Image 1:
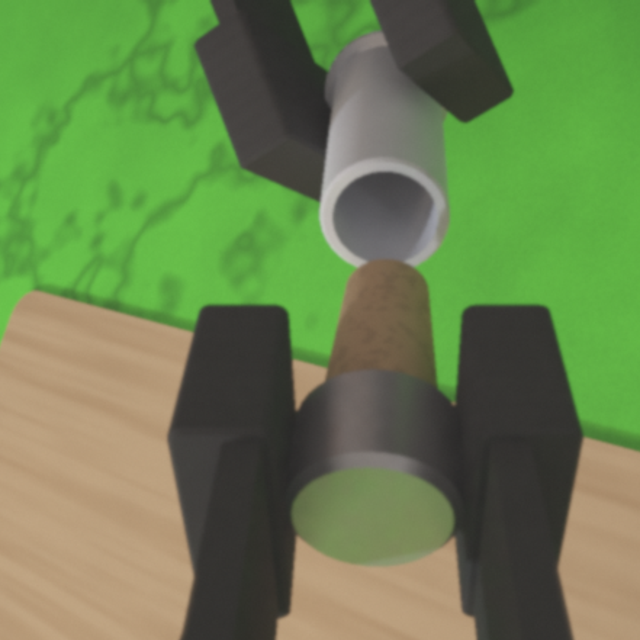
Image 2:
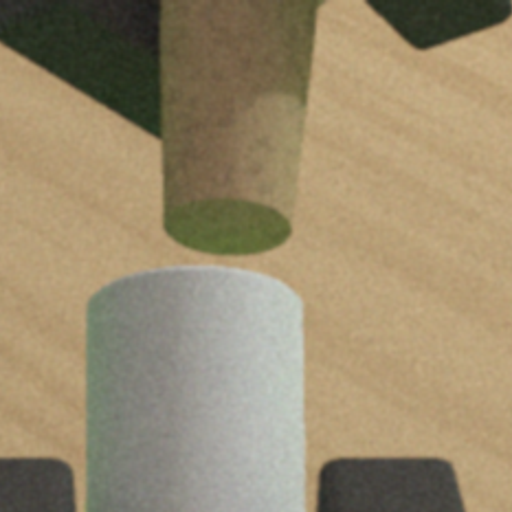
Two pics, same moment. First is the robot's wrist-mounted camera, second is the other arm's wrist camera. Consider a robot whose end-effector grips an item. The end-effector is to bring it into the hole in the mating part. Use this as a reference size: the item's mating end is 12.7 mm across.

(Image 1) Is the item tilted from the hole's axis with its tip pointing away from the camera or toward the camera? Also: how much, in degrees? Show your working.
Tip at [387, 293]
30 mm back along its center line: [375, 479]
If it were straight, that would be at [384, 467]
The difference has a component of 13.0 px away from the camera
At about 6.91 px/mm, that's 13.0 / 6.91 = 1.9 mm
Its tail end leans asin(1.9 / 30) = 4° that way, so its tip points toward the camera
Answer: 4 degrees toward
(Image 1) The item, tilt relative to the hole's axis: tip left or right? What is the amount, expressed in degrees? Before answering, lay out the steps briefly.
Tip at [387, 293]
30 mm back along its center line: [375, 479]
If it were straight, that would be at [384, 467]
The difference has a component of 8.7 px left
At about 9.96 px/mm, that's 8.7 / 9.96 = 0.9 mm
Its tail end leans asin(0.9 / 30) = 2° that way, so its tip points right
Answer: 2 degrees right
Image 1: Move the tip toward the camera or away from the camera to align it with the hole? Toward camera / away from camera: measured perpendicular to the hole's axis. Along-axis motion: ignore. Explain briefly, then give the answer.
Image 1: tip at [387, 293], hole at [385, 219]
Image 2: tip at [227, 228], hole at [194, 305]
Let g be the gap along the axis, d the offset away from image 1's camera, and s the offset to the right in image 1
s ≈ 0.5 mm
In image 1 it looks 8.8 mm out along the axis: 0.51 g + 0.86 d = 8.8
In image 2 it looks 6.0 mm out along the axis: 0.94 g - 0.29 d - 0.19 s = 6.0
Solving: g = 8.1 mm, d = 5.4 mm
Answer: Toward
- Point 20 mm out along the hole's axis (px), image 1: [382, 314]
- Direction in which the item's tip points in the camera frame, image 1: [0.03, -0.73, 0.68]
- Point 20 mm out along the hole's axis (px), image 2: [193, 55]
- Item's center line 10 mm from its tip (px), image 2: [233, 111]
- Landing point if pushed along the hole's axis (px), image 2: [227, 326]
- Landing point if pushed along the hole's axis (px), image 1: [387, 256]
